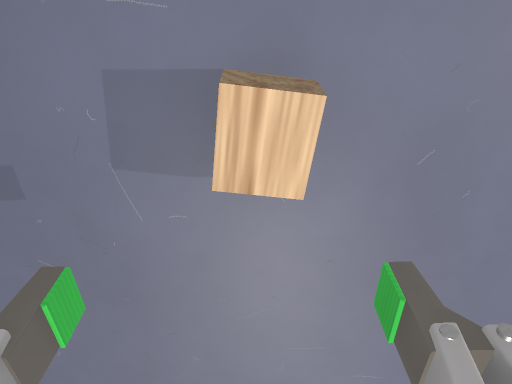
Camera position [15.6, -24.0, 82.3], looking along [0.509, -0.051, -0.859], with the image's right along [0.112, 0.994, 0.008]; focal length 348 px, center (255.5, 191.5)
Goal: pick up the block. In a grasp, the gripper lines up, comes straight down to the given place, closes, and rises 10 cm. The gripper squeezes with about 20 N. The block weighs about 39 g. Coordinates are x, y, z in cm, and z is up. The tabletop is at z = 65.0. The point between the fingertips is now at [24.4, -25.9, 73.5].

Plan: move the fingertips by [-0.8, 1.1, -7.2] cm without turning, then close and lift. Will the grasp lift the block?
Yes

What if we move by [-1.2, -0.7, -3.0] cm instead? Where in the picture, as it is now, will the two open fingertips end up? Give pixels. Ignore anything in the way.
[82, 212] and [339, 209]

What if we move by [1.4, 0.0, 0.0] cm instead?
[92, 314] and [375, 310]

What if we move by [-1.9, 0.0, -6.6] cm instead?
[122, 157] and [338, 154]

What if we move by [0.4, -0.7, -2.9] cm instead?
[95, 244] and [339, 241]

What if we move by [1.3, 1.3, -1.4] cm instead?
[136, 282] and [396, 278]

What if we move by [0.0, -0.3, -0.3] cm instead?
[73, 282] and [366, 278]
